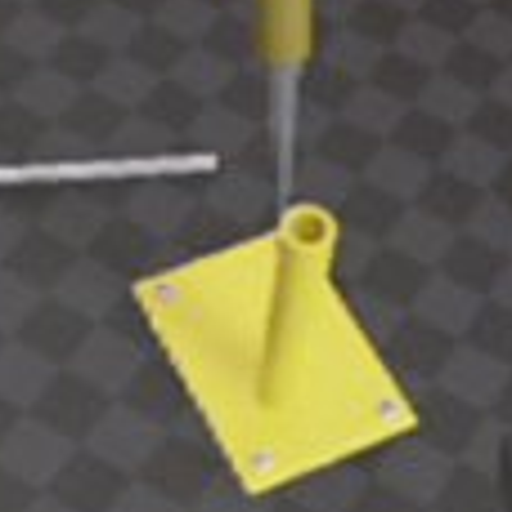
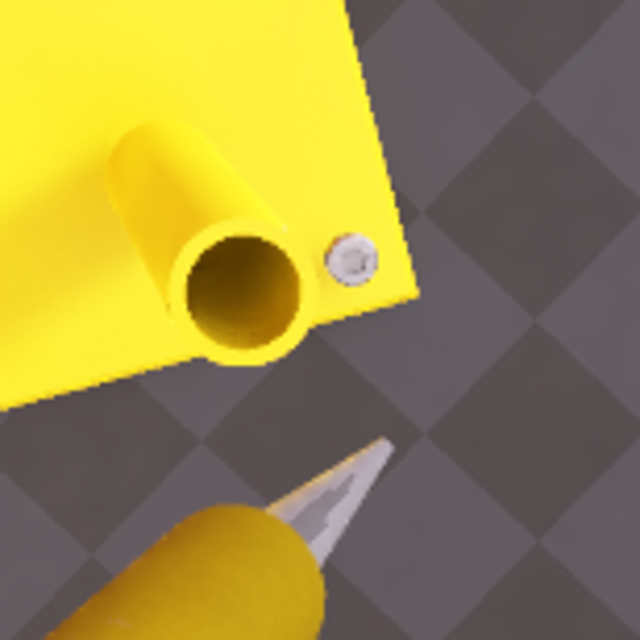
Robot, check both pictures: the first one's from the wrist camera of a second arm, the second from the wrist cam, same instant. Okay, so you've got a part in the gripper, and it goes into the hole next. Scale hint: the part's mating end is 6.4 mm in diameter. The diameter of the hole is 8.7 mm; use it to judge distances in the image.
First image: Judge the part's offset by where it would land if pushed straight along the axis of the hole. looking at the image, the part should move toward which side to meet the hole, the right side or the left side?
the right side

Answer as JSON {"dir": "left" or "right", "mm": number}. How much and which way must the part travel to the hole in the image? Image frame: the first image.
{"dir": "right", "mm": 5.1}

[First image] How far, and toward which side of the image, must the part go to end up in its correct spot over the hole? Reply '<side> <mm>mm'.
right 5.1mm

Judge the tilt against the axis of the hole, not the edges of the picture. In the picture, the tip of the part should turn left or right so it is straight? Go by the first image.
left

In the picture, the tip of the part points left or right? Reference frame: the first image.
right

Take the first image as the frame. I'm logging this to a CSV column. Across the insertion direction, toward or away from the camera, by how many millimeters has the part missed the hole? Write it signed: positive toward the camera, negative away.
11.0

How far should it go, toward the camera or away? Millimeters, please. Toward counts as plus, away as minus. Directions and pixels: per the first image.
-11.0 mm

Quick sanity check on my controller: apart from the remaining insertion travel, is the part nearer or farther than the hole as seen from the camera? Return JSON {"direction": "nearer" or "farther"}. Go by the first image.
{"direction": "nearer"}

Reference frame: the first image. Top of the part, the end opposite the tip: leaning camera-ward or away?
Away

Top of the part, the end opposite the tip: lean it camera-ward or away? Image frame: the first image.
Camera-ward

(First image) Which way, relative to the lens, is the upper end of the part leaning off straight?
Away from the lens
